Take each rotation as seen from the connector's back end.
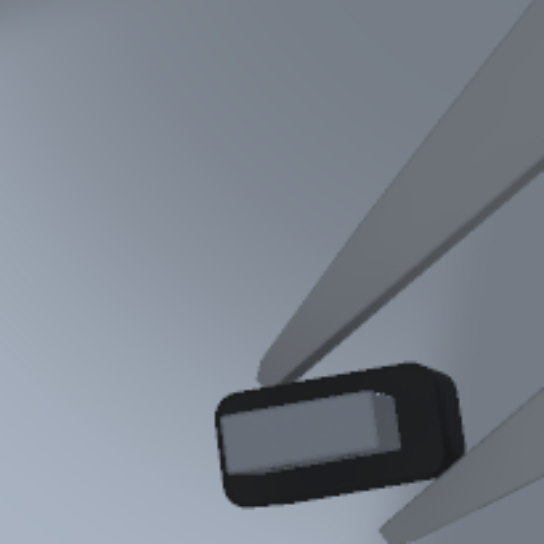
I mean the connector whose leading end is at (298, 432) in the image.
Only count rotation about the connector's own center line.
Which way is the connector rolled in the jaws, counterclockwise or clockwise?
Counterclockwise

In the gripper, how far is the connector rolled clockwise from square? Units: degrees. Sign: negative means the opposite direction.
-30.8
